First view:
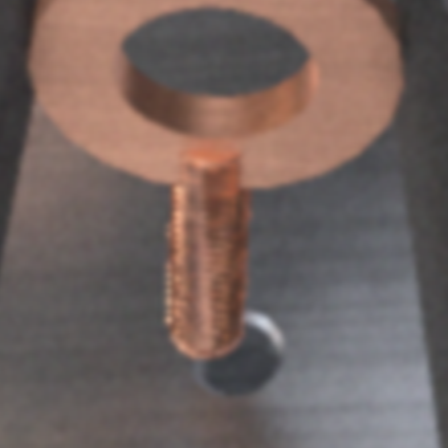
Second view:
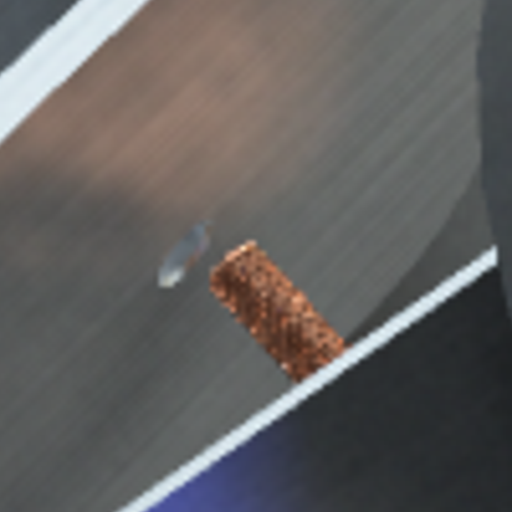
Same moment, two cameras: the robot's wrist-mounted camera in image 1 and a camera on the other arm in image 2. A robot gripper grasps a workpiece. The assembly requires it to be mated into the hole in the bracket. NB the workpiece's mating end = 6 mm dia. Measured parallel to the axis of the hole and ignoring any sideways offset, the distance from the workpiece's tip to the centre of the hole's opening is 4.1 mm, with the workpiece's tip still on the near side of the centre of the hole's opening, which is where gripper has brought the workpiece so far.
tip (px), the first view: (206, 325)
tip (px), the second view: (232, 266)

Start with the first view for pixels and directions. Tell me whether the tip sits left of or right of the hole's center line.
left

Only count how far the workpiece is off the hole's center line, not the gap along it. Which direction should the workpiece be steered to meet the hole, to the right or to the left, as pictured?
It should be steered to the right.
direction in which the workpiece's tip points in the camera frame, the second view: [-0.60, -0.70, 0.40]
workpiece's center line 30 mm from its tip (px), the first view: (214, 81)

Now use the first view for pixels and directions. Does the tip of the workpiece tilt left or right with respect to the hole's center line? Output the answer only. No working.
left

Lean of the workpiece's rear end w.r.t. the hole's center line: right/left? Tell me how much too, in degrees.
right, 10°

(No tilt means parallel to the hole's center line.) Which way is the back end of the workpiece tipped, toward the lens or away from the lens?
Toward the lens

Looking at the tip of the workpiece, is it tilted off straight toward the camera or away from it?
Away
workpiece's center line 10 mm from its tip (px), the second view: (301, 342)
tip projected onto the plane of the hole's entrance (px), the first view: (214, 357)
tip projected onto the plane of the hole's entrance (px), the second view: (199, 239)
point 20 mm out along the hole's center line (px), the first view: (192, 190)
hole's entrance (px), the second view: (186, 253)
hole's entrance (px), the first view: (236, 353)
